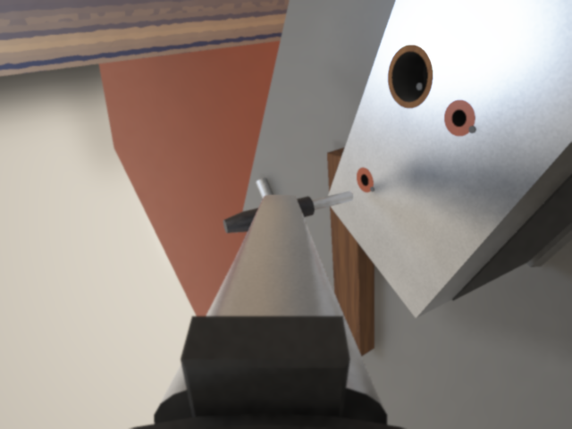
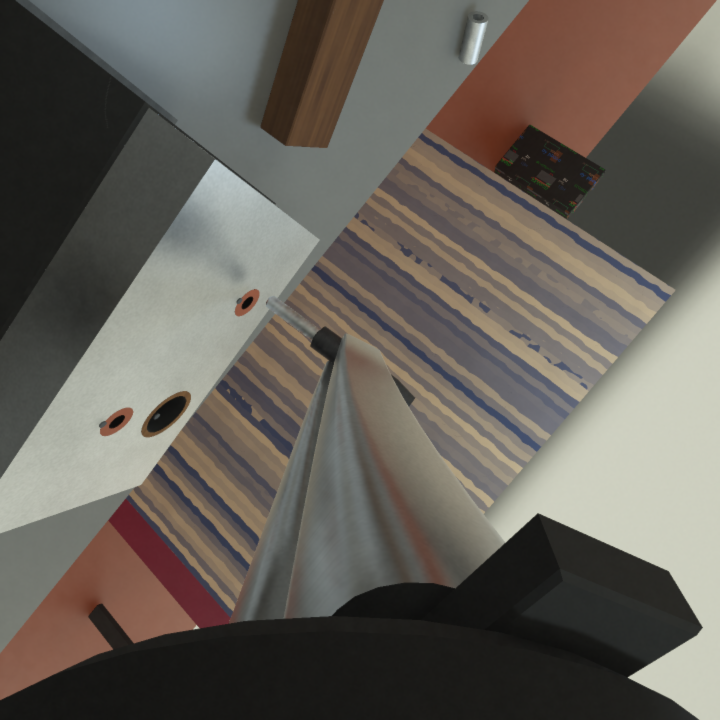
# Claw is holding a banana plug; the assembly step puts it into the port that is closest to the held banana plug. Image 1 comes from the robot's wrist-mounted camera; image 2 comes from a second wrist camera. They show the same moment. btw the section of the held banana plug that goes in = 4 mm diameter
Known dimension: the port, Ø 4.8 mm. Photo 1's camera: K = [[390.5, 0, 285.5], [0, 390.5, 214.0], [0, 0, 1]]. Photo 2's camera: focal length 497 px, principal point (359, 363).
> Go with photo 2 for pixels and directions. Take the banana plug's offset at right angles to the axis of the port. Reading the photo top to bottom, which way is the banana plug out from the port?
Toward the top
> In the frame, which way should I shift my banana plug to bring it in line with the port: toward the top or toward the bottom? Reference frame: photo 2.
bottom
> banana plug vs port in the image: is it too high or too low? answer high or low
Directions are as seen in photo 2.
high
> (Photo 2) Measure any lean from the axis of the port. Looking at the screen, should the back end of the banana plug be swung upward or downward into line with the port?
downward
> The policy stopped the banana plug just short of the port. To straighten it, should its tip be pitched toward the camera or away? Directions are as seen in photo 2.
Its tip should be pitched away from the camera.
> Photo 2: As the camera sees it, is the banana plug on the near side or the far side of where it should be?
the near side
